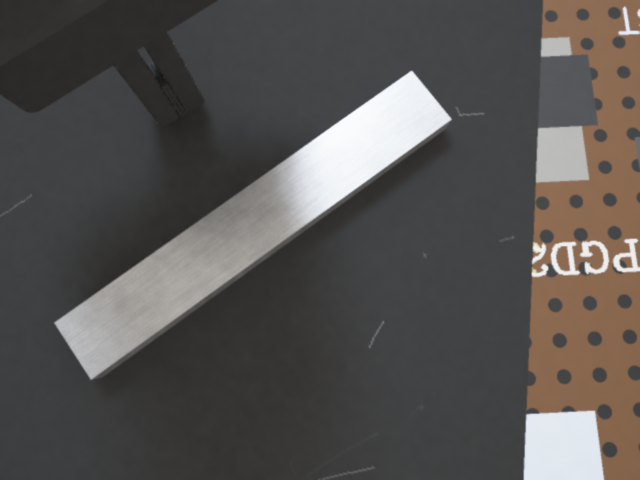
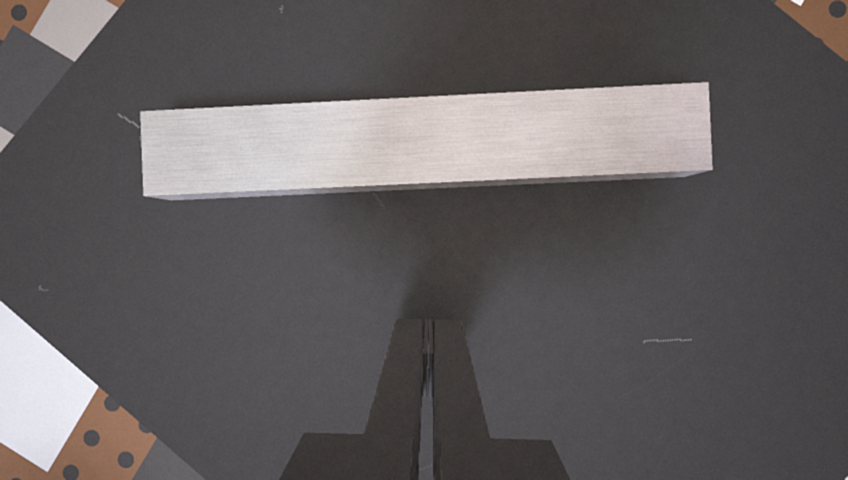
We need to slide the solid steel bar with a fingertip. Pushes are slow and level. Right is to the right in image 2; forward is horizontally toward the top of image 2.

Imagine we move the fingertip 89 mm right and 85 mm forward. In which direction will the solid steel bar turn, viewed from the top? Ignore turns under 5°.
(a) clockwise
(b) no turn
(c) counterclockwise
c

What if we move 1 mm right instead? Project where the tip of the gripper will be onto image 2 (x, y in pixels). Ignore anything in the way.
[430, 337]

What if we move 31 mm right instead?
[507, 337]

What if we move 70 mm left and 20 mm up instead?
[222, 353]
